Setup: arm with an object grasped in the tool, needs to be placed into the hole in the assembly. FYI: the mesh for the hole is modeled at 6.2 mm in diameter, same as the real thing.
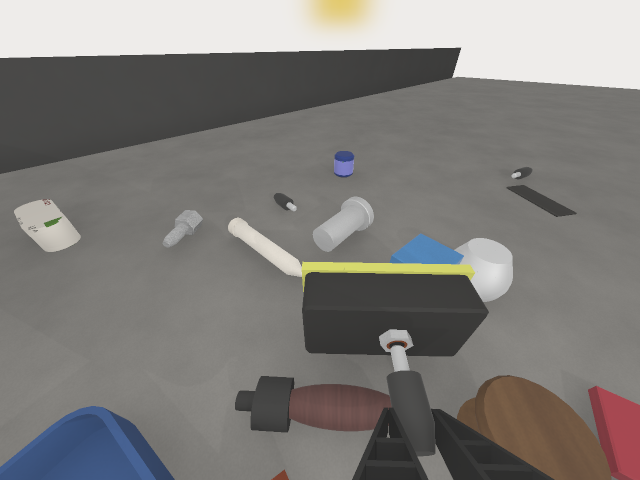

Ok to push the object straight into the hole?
Yes. It's lined up and straight, so guide it straight in.

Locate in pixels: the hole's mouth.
[396, 345]

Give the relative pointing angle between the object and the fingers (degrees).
40°

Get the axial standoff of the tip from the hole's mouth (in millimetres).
0.8 mm

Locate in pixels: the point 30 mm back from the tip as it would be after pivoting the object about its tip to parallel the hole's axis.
[419, 445]

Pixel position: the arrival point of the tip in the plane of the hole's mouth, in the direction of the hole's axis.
[396, 345]
